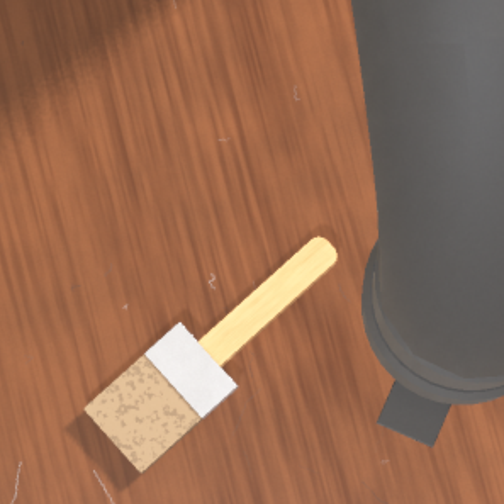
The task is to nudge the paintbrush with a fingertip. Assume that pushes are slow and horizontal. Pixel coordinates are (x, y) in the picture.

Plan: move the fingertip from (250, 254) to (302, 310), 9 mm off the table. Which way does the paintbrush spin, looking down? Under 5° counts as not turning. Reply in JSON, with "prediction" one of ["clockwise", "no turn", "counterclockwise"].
{"prediction": "clockwise"}
